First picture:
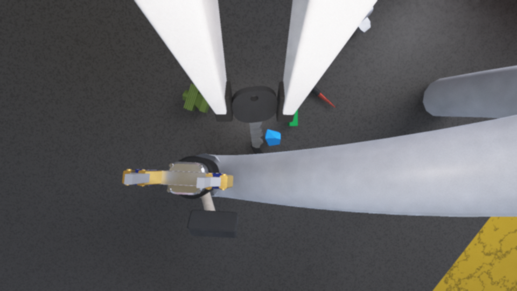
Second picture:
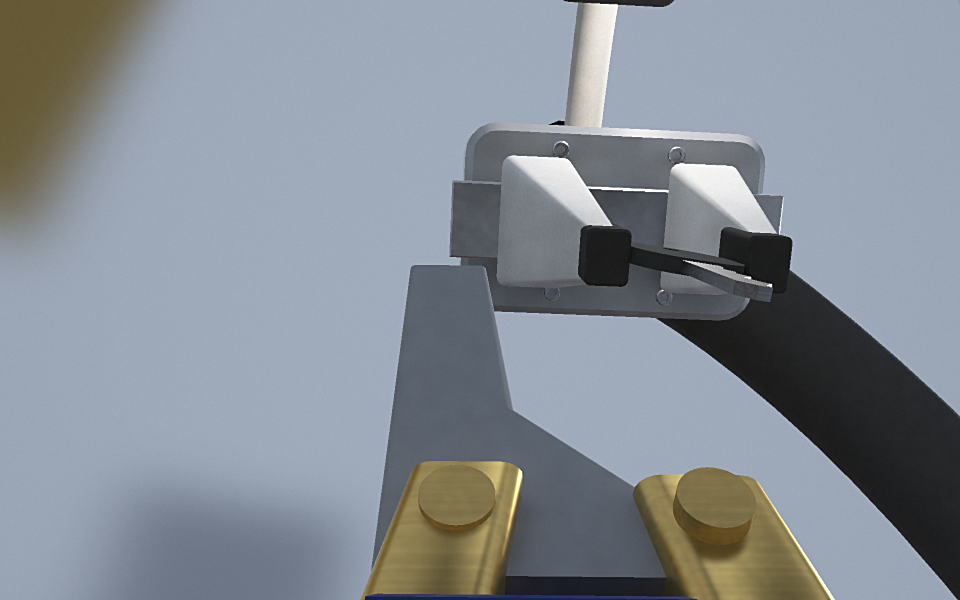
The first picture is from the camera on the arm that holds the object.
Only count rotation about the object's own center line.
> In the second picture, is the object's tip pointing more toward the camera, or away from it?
toward

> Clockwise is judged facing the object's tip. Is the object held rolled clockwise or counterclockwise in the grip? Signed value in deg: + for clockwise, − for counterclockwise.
6.7

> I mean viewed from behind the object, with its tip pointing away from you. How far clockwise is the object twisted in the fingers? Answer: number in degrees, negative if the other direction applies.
-6.7
